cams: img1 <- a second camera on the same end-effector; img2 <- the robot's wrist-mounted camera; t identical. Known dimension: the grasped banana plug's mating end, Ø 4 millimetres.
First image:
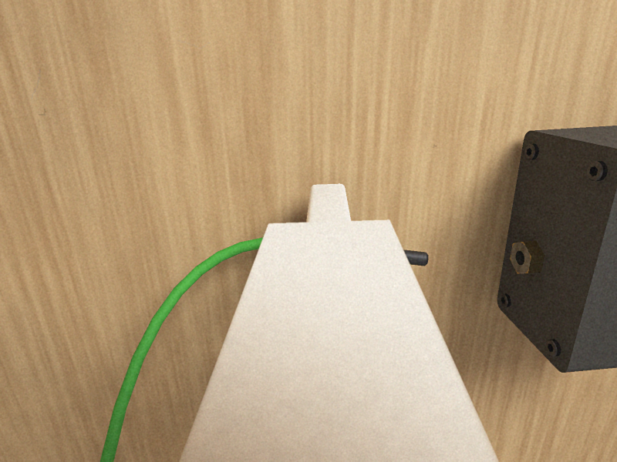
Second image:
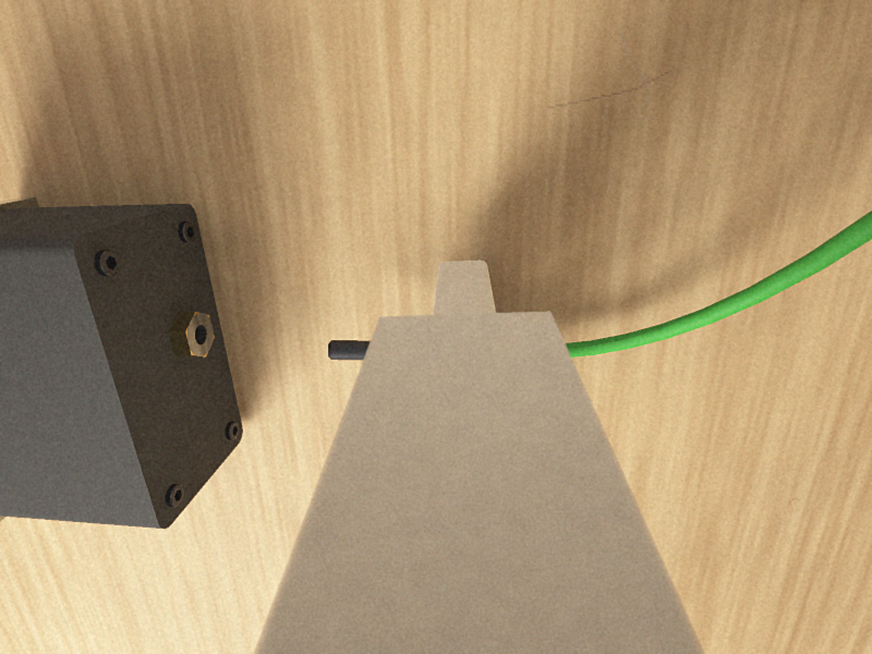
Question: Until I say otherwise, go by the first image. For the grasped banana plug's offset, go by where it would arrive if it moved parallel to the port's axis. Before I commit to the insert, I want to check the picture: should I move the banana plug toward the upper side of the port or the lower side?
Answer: Move it toward the lower side in the picture.
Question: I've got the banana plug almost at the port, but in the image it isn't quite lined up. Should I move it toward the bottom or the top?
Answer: bottom
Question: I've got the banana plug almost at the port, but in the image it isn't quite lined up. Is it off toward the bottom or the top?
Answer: top
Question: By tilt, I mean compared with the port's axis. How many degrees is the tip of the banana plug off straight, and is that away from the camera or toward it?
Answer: 9°, toward the camera
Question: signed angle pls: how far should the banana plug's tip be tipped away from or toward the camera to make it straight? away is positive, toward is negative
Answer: +9°
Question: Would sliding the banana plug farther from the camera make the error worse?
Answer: No
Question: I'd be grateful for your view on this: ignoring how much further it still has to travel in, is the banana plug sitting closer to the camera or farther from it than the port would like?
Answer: closer
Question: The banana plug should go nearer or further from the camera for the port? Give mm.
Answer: Further, 2.1 mm.
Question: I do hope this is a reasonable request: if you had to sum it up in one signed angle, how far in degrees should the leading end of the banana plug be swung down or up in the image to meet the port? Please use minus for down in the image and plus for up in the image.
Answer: +11°
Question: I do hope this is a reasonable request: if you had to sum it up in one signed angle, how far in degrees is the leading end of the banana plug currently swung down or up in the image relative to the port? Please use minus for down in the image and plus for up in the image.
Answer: -11°
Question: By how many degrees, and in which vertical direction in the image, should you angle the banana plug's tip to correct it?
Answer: 11° up
